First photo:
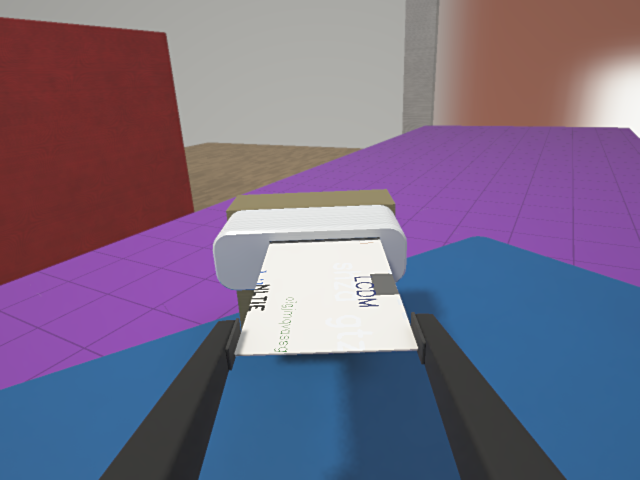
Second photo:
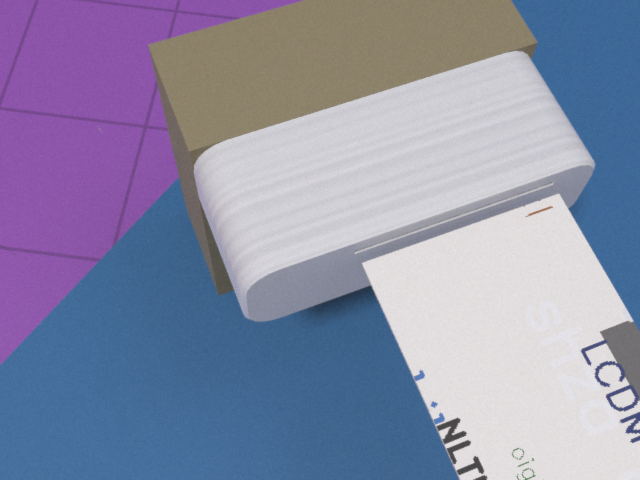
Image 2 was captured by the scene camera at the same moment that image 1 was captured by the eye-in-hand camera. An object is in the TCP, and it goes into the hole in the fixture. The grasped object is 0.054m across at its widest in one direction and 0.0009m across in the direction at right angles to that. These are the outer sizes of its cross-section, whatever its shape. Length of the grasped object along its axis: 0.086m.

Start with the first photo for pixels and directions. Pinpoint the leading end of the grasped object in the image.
[324, 243]
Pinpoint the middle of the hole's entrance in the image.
[324, 240]
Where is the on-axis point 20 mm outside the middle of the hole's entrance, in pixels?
[324, 256]
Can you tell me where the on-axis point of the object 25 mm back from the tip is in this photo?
[324, 264]
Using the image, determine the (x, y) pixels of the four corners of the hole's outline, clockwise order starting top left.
[271, 241], [377, 237], [377, 239], [271, 243]
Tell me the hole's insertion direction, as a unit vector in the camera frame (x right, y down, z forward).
[0.01, -0.36, 0.93]
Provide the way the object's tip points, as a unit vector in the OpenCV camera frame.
[0.01, -0.37, 0.93]
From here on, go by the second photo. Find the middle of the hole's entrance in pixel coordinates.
[456, 216]
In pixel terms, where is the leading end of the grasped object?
[462, 227]
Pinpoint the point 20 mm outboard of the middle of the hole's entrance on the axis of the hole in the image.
[493, 285]
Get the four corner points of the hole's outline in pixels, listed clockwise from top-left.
[359, 249], [550, 182], [549, 185], [359, 251]
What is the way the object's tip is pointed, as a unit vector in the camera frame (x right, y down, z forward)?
[-0.37, -0.84, 0.39]
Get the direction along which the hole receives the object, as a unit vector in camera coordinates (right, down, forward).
[-0.37, -0.84, 0.40]
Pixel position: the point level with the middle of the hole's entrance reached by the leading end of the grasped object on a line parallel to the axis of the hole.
[456, 216]
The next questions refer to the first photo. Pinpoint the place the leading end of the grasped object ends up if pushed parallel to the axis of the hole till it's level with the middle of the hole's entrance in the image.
[324, 240]
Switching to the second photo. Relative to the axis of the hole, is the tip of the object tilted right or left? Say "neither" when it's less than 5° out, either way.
neither
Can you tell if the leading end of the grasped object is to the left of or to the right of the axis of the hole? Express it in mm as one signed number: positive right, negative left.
0
